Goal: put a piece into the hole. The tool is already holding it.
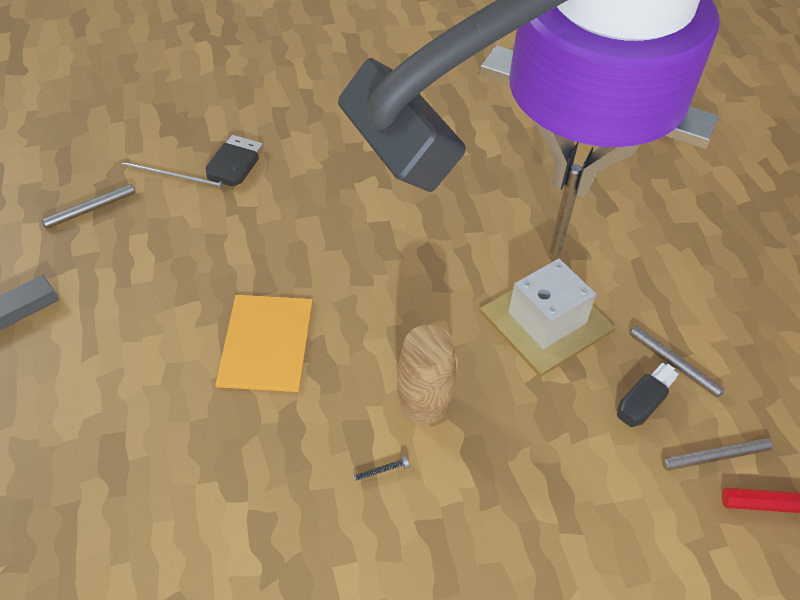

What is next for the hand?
It's lined up and straight, so push it straight in.

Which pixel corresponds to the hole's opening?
(544, 294)

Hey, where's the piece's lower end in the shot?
(555, 252)

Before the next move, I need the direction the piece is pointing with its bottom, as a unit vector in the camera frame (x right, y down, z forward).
[-0.02, 0.61, 0.79]

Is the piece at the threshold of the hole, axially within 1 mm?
no

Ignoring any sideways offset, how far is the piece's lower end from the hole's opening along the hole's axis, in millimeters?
40.4 mm

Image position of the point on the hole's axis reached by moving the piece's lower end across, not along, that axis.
(555, 251)

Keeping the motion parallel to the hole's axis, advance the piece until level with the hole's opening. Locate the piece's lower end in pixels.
(544, 294)

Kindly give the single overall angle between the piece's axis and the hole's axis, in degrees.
0.4°
